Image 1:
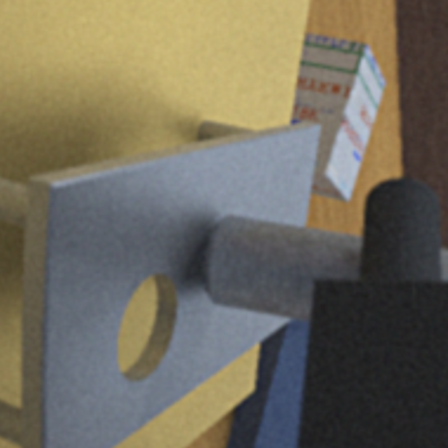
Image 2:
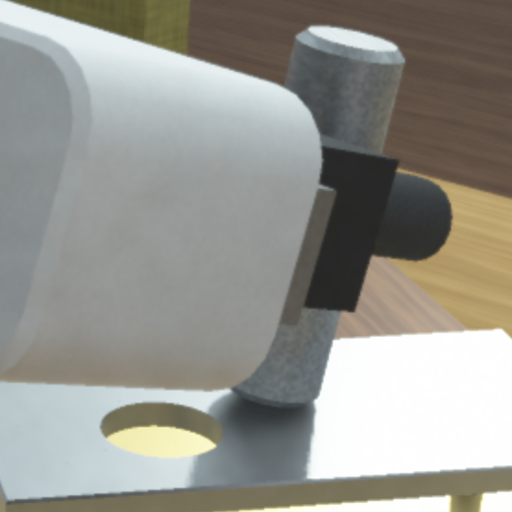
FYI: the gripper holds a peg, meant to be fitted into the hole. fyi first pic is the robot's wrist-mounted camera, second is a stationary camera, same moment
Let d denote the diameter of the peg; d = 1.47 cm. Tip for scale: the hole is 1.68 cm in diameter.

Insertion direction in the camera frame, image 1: [-0.95, -0.22, 0.21]
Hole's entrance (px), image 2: (161, 428)
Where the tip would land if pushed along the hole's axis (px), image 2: (265, 398)
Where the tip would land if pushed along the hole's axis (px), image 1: (208, 256)
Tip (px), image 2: (266, 390)

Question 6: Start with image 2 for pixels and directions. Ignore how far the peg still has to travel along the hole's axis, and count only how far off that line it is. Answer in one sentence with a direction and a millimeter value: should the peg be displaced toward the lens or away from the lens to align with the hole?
It should be displaced 12.2 mm toward the lens.

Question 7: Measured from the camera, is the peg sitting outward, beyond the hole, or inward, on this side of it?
Outward

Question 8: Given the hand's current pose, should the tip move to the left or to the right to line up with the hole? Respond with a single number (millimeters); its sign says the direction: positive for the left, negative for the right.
+14.0

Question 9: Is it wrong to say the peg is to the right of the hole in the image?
No
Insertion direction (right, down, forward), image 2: [0.00, 0.94, 0.34]
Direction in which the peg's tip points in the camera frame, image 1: [-0.99, -0.16, 0.04]
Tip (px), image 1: (215, 258)
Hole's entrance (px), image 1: (148, 328)
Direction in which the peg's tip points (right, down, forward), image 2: [-0.18, 0.95, 0.27]
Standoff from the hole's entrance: 1.2 mm

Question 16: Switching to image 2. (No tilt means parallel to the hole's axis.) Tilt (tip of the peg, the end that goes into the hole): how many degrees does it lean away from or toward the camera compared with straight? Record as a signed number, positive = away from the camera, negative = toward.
-5°
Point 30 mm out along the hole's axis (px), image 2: (172, 223)

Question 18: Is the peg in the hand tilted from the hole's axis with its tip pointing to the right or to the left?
Left

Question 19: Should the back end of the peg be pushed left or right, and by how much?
Left, 9°
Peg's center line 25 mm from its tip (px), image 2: (307, 223)

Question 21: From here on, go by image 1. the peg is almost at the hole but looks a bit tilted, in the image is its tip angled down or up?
its tip is angled down.

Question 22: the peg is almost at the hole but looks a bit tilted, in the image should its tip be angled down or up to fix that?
its tip should be angled up.
